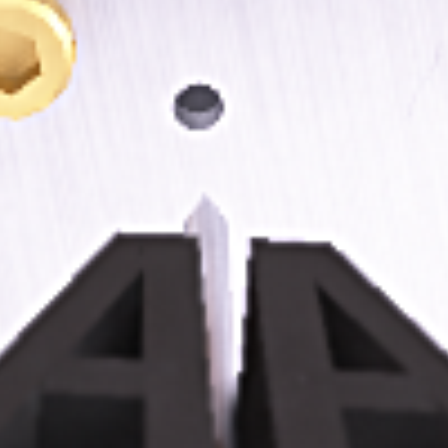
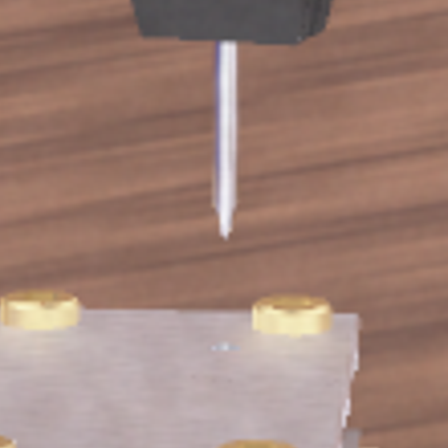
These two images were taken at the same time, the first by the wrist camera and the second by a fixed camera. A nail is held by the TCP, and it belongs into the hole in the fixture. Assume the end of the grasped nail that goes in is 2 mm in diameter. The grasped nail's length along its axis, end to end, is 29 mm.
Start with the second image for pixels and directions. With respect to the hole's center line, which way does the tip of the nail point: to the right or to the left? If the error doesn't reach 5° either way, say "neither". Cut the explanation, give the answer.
neither
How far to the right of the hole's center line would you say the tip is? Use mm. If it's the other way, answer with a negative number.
0.0
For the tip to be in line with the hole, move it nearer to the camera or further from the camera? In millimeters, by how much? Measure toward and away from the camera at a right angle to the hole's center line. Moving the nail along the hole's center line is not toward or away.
0.2 mm further
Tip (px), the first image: [204, 196]
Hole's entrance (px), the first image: [198, 107]
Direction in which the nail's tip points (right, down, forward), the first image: [-0.01, -0.28, 0.96]
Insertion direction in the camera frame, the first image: [-0.01, -0.27, 0.96]
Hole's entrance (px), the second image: [225, 347]
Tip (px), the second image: [225, 237]
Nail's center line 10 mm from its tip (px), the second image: [225, 114]
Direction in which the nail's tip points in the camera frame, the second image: [0.00, 1.00, 0.06]
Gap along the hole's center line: 9.1 mm
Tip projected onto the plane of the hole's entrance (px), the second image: [225, 348]
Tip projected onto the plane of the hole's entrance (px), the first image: [201, 107]
